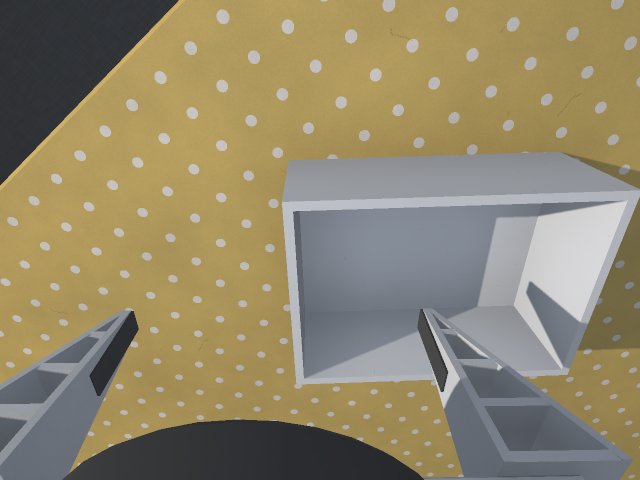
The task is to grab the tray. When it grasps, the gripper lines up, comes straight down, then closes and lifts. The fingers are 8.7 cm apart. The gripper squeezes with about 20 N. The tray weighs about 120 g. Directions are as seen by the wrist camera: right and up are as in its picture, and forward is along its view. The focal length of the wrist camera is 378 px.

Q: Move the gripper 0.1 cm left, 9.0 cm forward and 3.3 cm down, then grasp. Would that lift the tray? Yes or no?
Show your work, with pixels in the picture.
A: Open fingertips: (214, 345) and (374, 343)
Their height above the table: 3.2 cm
Way in: a finger hits the tray at (380, 375).
Answer: No

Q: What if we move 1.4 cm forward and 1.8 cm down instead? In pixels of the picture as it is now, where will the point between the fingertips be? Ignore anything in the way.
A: (283, 362)

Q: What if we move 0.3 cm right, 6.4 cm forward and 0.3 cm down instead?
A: (299, 297)
